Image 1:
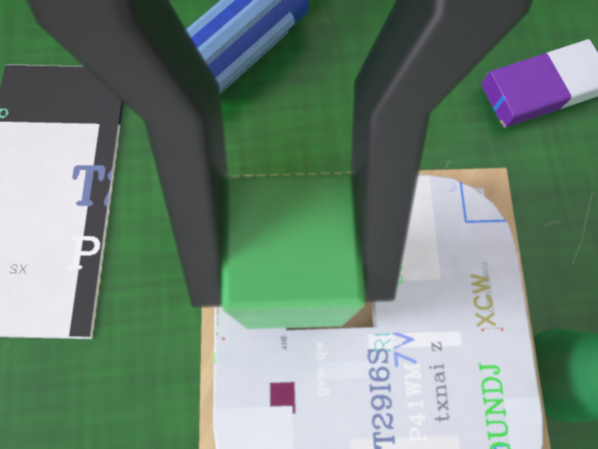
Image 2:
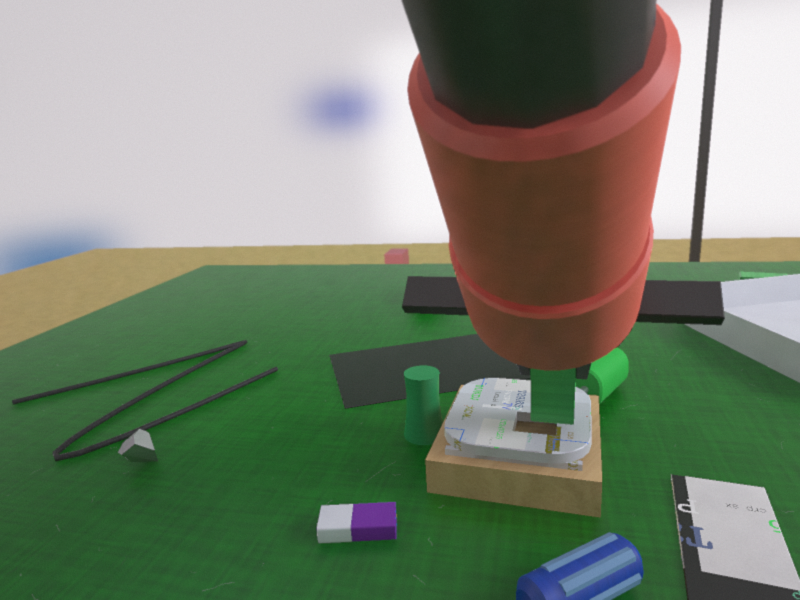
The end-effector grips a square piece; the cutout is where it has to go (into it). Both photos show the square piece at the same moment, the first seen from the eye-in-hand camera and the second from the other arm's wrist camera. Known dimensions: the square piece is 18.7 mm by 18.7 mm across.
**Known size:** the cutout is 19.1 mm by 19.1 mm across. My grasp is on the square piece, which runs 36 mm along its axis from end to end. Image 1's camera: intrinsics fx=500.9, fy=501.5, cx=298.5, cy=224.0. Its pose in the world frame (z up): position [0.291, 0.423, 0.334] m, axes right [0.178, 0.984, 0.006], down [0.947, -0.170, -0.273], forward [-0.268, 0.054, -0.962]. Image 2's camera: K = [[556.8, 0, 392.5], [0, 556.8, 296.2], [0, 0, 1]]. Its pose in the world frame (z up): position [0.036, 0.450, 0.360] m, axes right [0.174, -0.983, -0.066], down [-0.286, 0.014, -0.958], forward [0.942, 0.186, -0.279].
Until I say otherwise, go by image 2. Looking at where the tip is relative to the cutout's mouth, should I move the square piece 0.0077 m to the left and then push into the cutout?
Yes. It's already straight, so go ahead.
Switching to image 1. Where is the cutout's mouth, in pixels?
[329, 283]
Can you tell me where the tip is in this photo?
[293, 281]
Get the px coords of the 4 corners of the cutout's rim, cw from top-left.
[283, 241], [370, 238], [377, 327], [285, 330]
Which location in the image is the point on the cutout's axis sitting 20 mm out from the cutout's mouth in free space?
[336, 265]
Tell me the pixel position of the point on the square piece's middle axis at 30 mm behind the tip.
[291, 247]
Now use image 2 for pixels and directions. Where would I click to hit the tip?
[553, 413]
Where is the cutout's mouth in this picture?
[535, 422]
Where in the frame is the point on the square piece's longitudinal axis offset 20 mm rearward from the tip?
[553, 373]
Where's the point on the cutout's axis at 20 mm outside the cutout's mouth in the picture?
[535, 383]
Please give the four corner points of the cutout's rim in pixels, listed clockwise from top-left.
[516, 411], [557, 415], [555, 435], [512, 431]
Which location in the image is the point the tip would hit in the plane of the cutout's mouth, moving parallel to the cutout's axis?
[552, 424]
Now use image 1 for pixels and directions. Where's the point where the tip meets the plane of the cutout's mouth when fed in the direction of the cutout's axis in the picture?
[293, 285]
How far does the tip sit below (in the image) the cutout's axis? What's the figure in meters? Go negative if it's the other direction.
0.0004
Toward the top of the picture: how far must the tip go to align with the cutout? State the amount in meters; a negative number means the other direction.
0.0004
